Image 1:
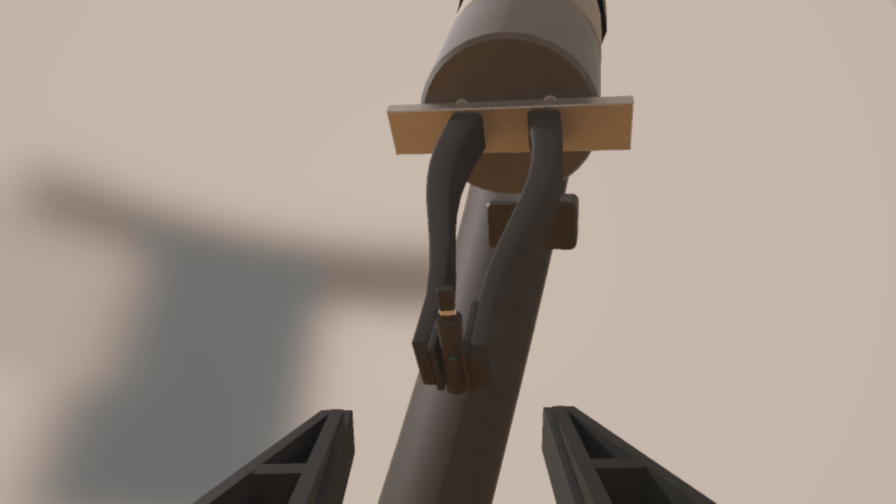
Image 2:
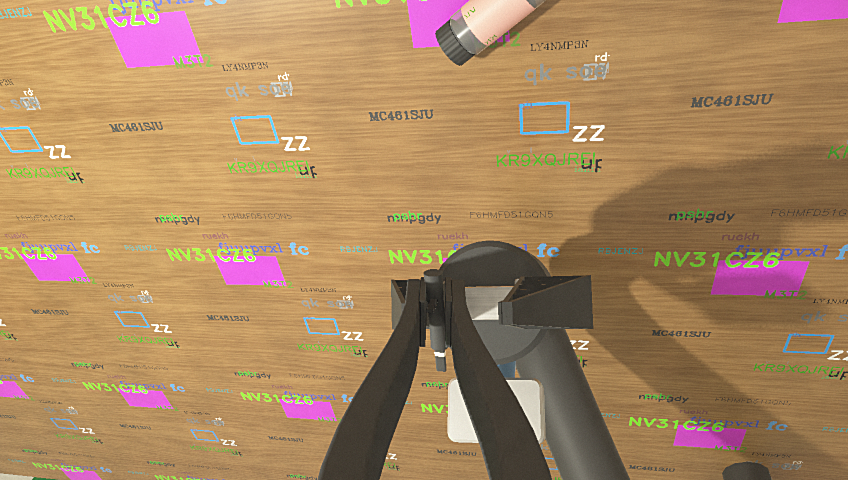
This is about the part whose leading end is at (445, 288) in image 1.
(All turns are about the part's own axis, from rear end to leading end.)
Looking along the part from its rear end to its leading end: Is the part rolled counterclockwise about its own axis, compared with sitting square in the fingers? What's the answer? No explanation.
No
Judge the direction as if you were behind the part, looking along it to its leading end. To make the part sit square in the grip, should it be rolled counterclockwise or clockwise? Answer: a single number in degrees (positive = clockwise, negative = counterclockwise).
-11
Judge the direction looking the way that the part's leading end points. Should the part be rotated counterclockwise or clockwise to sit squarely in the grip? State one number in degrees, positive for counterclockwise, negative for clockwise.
+11
